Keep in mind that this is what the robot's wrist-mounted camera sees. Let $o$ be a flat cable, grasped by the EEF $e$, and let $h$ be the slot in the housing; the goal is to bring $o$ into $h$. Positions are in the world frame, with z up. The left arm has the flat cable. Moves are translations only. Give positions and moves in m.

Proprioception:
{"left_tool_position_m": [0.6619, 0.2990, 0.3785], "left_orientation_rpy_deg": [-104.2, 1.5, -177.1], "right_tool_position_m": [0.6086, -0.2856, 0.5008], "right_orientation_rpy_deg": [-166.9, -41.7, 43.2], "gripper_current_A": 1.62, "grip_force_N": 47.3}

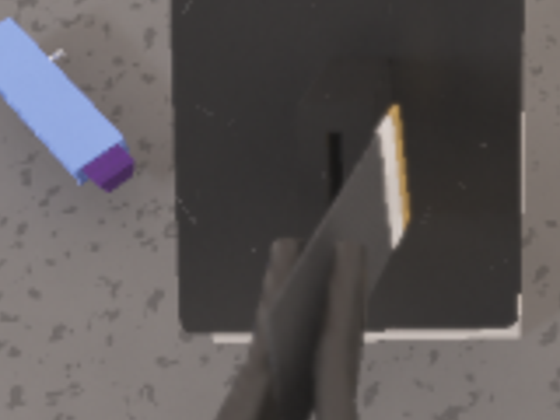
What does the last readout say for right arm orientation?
[-166.9, -41.7, 43.2]
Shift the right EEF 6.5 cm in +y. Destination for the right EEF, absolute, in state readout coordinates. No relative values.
[0.6086, -0.2206, 0.5008]
